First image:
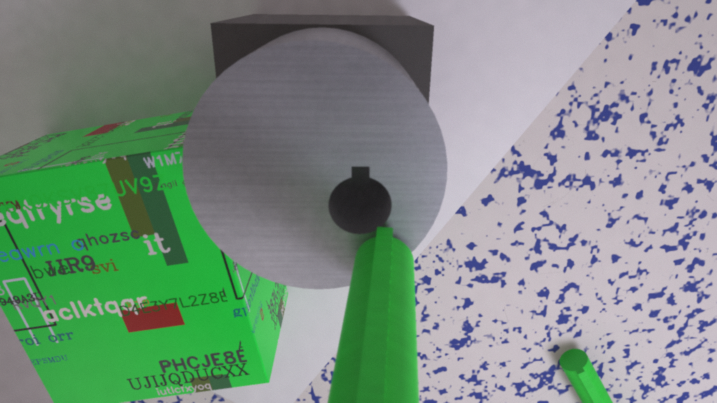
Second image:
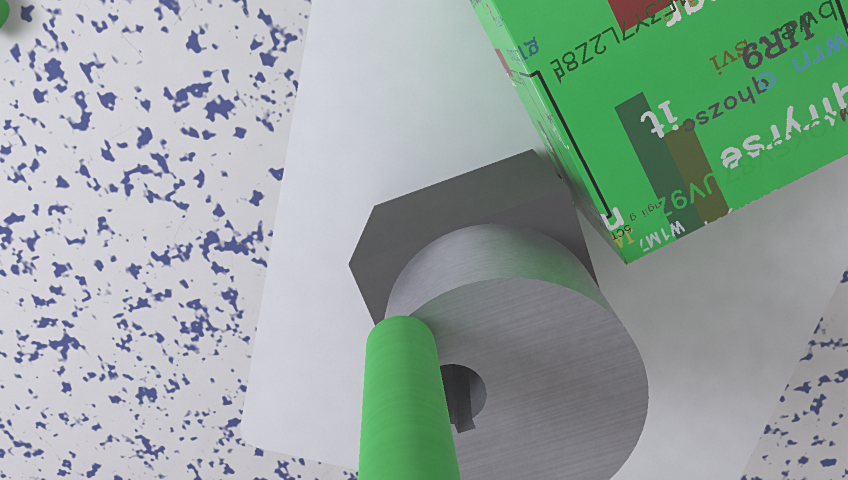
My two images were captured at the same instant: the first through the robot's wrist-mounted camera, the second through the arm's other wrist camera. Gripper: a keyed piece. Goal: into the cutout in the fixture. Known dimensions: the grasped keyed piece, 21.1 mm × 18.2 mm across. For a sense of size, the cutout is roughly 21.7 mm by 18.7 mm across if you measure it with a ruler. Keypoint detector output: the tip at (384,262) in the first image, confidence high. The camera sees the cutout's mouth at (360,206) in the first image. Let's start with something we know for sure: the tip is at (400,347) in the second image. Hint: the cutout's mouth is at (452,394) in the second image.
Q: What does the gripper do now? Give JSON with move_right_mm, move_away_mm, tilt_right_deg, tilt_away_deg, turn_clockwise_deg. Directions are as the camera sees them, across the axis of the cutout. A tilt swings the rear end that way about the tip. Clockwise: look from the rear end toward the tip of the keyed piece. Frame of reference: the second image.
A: {"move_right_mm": 14.3, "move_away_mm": 14.1, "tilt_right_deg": -6, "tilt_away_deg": 2, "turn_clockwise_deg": 1}
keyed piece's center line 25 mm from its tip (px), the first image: (380,310)
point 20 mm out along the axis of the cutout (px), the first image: (361,237)
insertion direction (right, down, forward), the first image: [-0.01, -0.40, 0.92]
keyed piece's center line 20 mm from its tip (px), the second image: (403,387)
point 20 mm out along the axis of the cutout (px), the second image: (453,441)
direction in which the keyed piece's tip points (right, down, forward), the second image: [-0.07, -0.28, 0.96]
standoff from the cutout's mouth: 1.1 mm
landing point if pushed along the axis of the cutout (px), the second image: (400,345)
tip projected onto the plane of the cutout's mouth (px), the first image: (384,260)
